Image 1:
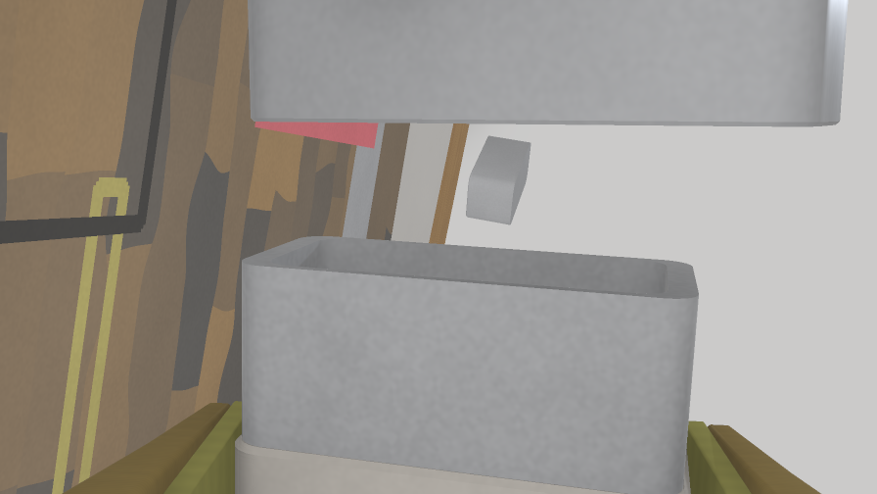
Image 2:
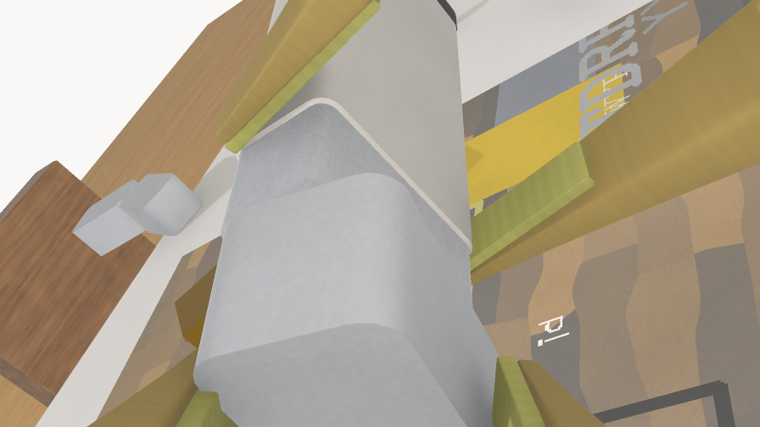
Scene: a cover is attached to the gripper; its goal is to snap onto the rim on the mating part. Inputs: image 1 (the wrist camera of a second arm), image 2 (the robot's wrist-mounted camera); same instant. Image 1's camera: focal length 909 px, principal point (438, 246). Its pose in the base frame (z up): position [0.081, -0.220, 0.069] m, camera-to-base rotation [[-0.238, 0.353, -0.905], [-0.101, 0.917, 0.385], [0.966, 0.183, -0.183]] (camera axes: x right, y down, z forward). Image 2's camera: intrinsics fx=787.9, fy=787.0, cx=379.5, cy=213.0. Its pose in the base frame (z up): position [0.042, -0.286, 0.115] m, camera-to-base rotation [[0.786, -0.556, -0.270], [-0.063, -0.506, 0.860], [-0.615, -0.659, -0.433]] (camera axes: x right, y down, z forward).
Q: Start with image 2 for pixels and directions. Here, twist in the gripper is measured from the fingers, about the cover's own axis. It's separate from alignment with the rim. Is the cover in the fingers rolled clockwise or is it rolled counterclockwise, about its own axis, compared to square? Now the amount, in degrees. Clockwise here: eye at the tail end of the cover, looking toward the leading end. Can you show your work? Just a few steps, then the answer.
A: Across its leading end, its midline runs from (299, 325) to (461, 285)
Square in the fingers, that would run from (290, 302) to (465, 309)
So it's rolled about 26° counterclockwise
=> counterclockwise, 26°

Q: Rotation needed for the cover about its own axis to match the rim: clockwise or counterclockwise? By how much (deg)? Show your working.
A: Across its leading end, its midline runs from (299, 325) to (461, 285)
Matched to the rim, that would run from (311, 336) to (451, 272)
So it's rolled about 14° clockwise
=> counterclockwise, 14°

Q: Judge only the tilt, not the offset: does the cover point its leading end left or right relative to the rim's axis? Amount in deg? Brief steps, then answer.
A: Leading end at (377, 306)
10 mm back along its center line: (376, 368)
If it were straight, that would be at (375, 367)
The difference has a component of 1.0 px right
At about 7.94 px/mm, that's 1.0 / 7.94 = 0.1 mm
Its tail end leans asin(0.1 / 10) = 1° that way, so its leading end points left
=> left, 1°

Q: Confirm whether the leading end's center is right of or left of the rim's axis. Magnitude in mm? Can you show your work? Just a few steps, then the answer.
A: Leading end at (377, 306), rim at (354, 283)
Gap along the axis ≈ 14.3 mm
Pushed straight on, it lands at (381, 231)
Its miss has a component of 23.7 px right
Scale that way ≈ 6.52 px/mm
Offset = 23.7 / 6.52 = 3.6 mm
=> right, 3.6 mm

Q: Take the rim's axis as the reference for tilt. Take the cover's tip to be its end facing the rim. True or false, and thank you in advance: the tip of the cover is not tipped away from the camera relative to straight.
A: True

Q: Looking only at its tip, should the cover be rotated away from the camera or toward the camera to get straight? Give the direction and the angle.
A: Away from the camera, 2°

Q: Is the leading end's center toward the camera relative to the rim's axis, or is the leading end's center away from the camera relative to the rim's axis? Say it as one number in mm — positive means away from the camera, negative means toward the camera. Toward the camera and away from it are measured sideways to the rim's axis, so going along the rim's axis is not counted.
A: -12.0

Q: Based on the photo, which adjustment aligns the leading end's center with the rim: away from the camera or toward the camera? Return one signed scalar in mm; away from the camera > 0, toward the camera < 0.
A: 12.0
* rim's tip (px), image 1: (473, 262)
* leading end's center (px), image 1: (534, 123)
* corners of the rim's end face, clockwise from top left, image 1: (230, 263), (308, 234), (691, 261), (700, 301)
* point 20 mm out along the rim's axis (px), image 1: (481, 58)
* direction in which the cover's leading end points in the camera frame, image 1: [-0.01, 0.99, 0.14]
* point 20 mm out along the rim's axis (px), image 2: (346, 390)
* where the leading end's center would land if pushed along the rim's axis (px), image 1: (526, 288)

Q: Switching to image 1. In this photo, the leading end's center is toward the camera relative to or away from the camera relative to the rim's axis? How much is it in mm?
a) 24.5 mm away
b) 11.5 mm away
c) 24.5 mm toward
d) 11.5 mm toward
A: d

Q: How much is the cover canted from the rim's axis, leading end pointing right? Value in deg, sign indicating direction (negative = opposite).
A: 2

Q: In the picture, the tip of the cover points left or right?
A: right
